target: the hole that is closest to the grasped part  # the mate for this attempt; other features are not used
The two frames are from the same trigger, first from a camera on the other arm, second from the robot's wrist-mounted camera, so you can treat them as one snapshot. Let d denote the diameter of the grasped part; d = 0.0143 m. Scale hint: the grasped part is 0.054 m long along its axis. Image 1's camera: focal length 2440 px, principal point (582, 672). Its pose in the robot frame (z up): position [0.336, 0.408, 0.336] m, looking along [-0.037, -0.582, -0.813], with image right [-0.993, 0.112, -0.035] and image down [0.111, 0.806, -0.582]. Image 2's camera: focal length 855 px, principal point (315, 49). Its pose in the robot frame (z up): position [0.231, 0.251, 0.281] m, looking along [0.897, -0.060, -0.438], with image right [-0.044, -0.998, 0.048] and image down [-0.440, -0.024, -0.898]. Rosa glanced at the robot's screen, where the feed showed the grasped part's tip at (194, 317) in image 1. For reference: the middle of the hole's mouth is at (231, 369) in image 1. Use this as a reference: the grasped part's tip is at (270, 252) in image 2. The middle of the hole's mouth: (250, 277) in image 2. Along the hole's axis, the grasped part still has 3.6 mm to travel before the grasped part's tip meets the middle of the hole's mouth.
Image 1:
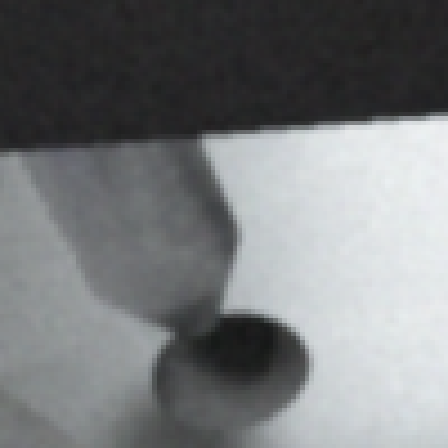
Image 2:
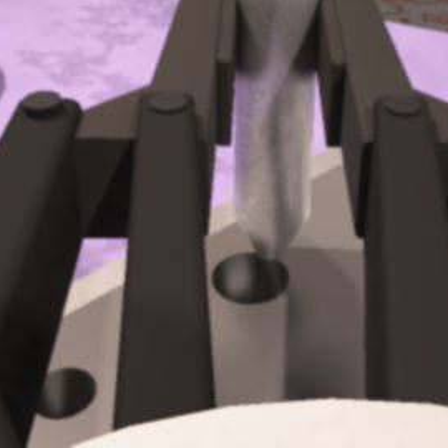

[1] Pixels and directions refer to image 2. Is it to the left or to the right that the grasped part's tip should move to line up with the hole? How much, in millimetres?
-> Left, 3.6 mm
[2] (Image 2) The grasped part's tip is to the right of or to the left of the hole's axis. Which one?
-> Right
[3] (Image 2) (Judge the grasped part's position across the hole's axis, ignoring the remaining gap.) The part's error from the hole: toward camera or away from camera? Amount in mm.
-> Away from camera, 2.7 mm.
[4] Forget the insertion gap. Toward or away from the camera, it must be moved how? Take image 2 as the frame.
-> Toward the camera
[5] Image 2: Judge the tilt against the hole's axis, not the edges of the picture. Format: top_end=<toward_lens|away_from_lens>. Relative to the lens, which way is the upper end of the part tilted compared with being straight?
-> top_end=away_from_lens
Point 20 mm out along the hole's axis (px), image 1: (195, 209)
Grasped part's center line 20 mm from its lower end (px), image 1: (116, 158)
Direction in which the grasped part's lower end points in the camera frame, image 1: [0.20, 0.56, 0.81]
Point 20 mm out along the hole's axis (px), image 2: (252, 189)
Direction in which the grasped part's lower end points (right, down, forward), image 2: [-0.04, 0.96, 0.28]
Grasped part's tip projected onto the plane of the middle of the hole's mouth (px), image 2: (269, 267)
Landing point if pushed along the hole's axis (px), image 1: (201, 344)
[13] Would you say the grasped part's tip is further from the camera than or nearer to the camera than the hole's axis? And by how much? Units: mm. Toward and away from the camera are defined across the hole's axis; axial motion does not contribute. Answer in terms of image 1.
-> Further, 3.9 mm
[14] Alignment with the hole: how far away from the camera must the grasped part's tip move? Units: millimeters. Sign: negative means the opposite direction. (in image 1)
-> -3.9
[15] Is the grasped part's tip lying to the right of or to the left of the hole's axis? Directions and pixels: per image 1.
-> Left
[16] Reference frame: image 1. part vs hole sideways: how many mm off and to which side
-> 2.2 mm, left
